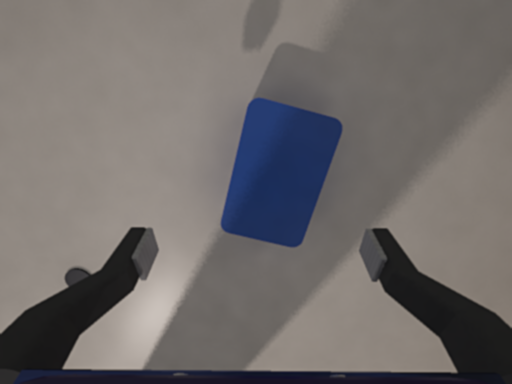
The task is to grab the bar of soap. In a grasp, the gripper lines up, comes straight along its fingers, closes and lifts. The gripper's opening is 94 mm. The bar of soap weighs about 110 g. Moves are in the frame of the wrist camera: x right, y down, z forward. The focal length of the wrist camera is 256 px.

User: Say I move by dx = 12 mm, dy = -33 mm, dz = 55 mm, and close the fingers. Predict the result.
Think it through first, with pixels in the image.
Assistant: Open fingertips: [205, 174] and [345, 175]
Their height above the table: 17 mm
Way in: clear.
The fingers overlap it by 11 mm from their tips.
Width at the pads: 64 mm
Once gripped, the pads press on it about 15° from head-on.
Weight: about 110 g
Center of mass: [276, 174]
The pads can hold that.
Answer: It's held firmly, and lifts cleanly.

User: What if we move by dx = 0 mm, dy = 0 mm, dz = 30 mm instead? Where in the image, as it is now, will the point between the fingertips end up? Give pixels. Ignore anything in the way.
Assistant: [258, 229]

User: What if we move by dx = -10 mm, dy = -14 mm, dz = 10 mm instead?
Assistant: [239, 207]

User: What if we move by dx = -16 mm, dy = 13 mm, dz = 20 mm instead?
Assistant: [227, 257]

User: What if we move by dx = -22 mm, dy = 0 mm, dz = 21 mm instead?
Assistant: [217, 231]
